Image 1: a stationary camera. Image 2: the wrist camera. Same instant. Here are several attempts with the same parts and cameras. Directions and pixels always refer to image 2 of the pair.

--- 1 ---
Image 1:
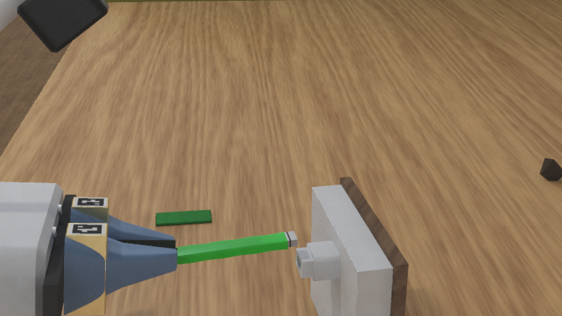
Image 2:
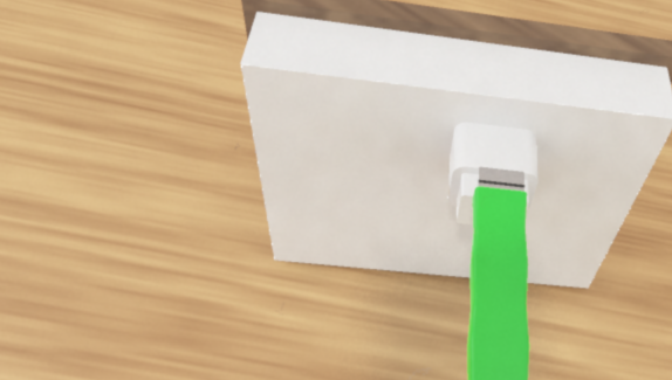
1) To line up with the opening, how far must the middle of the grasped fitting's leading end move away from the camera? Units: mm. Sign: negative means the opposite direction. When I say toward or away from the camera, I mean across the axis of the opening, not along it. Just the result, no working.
+13

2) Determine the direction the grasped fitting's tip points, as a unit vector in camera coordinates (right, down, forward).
[0.01, -0.85, 0.53]

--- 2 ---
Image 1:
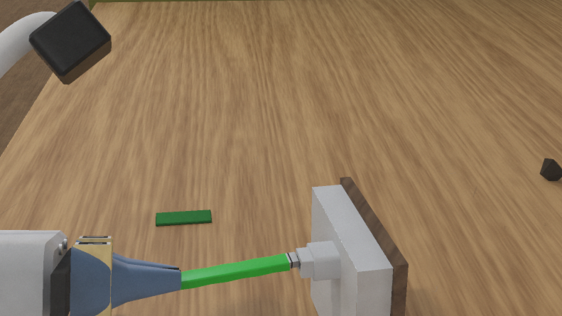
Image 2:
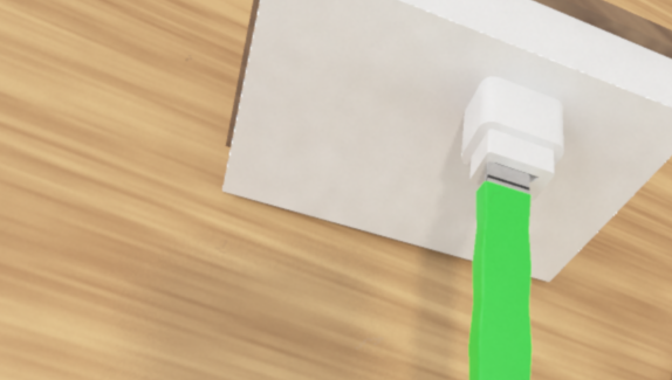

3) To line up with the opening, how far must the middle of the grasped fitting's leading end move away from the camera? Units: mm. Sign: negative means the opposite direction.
+1

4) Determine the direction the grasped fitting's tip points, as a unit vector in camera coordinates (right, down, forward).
[0.02, -0.85, 0.52]

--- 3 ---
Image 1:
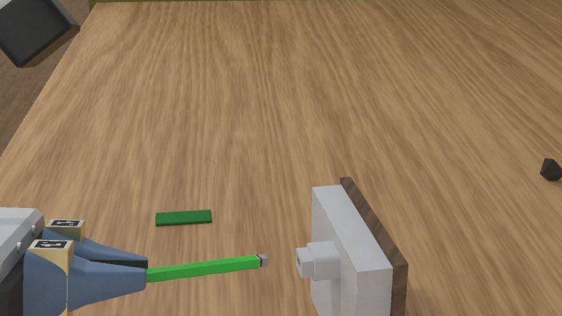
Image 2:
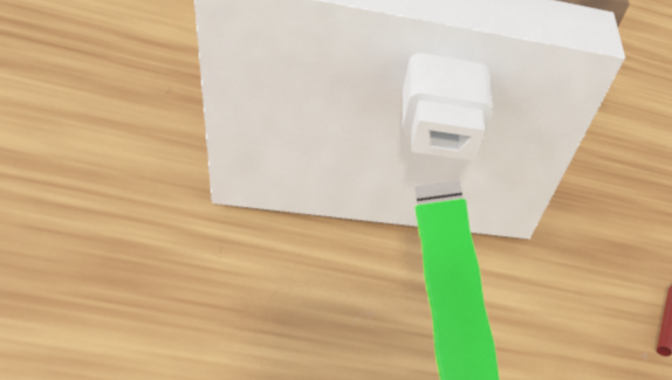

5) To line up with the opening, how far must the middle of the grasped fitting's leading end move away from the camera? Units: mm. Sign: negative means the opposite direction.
+3

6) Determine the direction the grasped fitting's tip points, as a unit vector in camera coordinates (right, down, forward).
[-0.17, -0.80, 0.57]

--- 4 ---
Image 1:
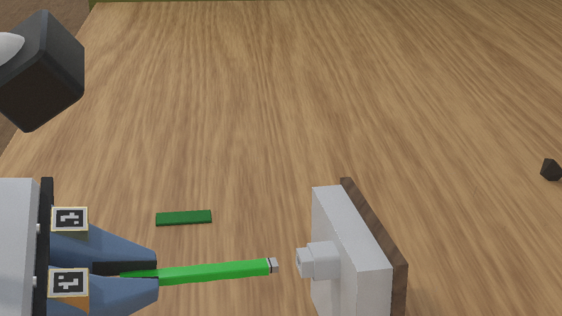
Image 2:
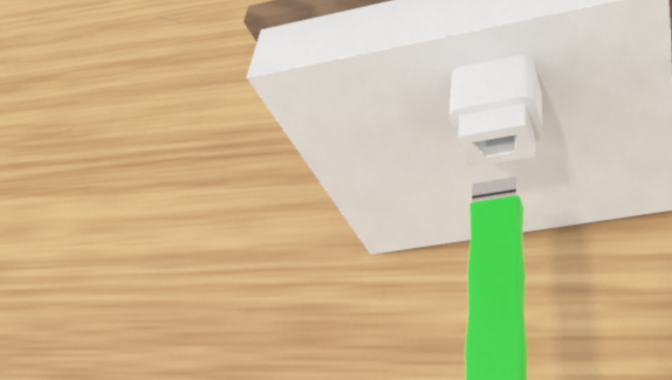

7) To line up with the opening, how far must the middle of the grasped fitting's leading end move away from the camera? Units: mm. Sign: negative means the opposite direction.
0

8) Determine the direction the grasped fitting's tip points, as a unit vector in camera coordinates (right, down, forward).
[0.00, -0.81, 0.58]
